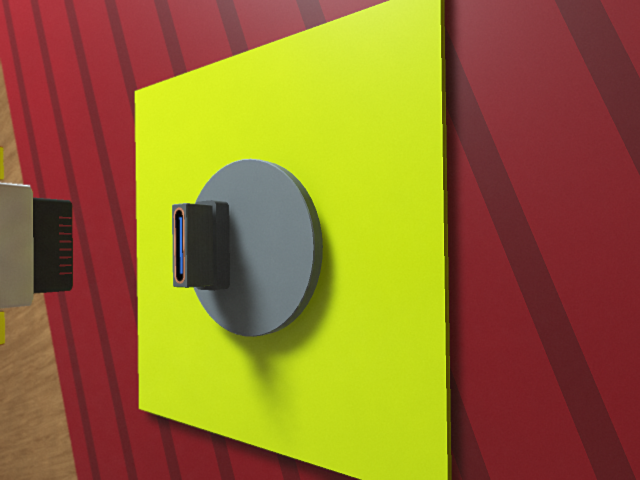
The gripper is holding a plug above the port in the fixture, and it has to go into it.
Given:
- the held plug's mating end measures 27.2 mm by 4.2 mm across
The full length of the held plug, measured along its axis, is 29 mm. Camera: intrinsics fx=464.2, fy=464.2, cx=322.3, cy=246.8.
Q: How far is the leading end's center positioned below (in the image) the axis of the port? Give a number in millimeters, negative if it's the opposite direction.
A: 0
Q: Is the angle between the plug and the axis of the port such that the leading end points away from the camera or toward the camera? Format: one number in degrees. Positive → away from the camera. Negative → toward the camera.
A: 0
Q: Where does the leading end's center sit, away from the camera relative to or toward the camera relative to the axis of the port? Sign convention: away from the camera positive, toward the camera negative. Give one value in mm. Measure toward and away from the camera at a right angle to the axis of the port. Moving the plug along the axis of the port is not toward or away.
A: -6
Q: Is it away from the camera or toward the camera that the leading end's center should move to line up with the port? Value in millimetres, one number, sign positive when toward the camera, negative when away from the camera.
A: -6
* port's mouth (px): x=179, y=245
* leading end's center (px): x=69, y=245
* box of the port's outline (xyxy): [175, 210, 183, 280]
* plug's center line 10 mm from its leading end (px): x=33, y=245
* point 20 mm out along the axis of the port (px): x=132, y=245
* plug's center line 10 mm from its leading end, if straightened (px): x=33, y=245
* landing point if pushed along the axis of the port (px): x=190, y=245
